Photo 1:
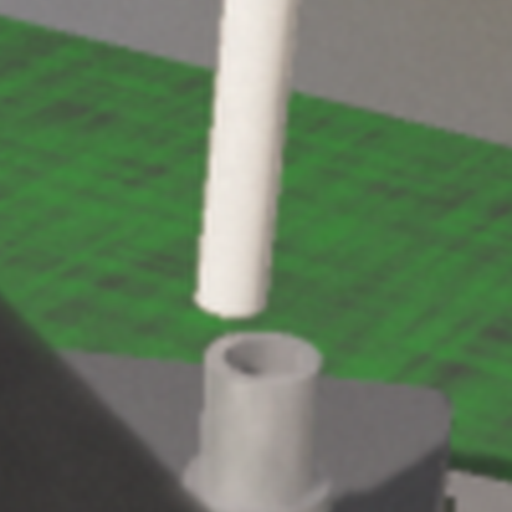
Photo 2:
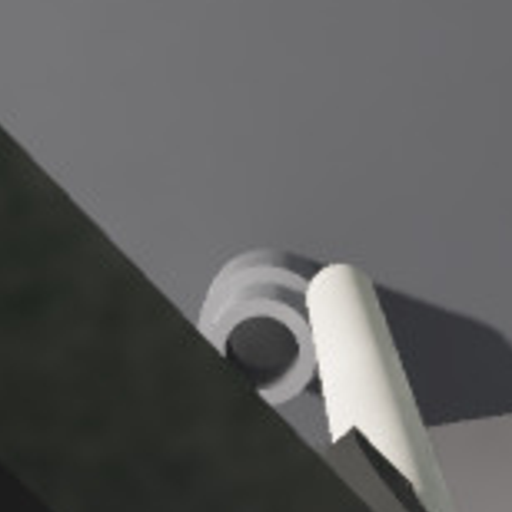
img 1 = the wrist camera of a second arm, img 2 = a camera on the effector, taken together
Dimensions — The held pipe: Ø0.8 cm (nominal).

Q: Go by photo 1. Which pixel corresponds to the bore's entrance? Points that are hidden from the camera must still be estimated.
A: (262, 358)
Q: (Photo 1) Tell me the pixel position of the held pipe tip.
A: (231, 300)
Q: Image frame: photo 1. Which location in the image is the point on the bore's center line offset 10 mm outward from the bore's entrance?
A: (266, 278)
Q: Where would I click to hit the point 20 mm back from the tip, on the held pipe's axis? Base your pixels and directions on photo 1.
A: (248, 140)
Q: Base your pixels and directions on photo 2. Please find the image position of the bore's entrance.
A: (261, 353)
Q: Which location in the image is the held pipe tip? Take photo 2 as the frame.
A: (341, 297)
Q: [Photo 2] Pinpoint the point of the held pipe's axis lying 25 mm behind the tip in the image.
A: (353, 341)
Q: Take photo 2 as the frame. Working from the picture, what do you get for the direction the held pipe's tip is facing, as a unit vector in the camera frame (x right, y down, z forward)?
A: [-0.04, -0.26, 0.96]
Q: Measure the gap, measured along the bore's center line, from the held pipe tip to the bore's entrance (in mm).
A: 2 mm
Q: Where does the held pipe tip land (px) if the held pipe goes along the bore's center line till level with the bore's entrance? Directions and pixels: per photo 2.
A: (340, 295)
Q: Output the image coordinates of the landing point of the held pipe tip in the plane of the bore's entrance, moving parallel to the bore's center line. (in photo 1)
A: (231, 312)
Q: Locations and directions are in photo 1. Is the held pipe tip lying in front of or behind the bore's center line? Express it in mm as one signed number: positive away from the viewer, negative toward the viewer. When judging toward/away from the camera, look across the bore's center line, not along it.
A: 11
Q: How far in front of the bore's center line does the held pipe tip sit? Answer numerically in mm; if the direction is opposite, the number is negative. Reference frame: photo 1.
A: -11
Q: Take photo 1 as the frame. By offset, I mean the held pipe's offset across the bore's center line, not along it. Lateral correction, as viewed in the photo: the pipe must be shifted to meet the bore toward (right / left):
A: Right
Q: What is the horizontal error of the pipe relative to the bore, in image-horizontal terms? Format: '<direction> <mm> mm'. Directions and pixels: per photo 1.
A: left 4 mm
